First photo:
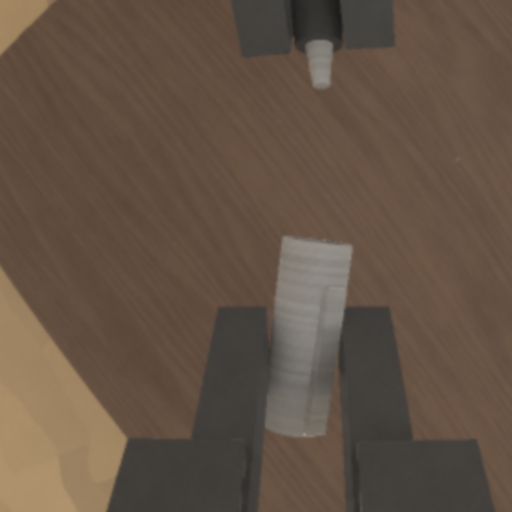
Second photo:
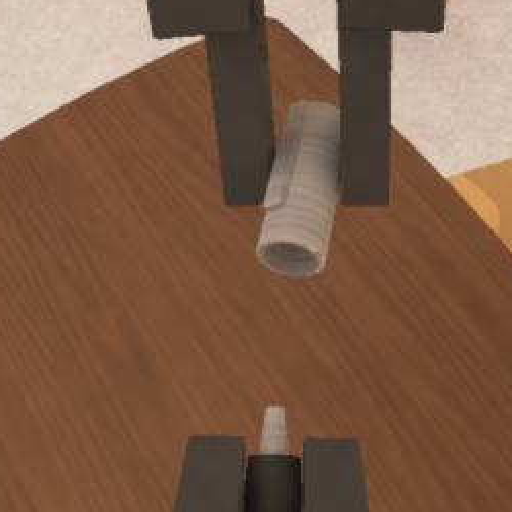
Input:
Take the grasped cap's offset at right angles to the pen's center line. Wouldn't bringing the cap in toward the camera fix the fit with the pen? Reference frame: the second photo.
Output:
Yes
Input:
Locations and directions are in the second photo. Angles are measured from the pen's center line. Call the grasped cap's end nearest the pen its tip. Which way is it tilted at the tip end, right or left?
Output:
left
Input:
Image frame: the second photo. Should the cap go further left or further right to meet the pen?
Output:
left
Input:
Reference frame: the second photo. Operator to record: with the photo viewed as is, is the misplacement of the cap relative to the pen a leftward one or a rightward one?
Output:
Rightward
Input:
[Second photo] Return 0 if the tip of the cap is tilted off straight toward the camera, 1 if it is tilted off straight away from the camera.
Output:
0
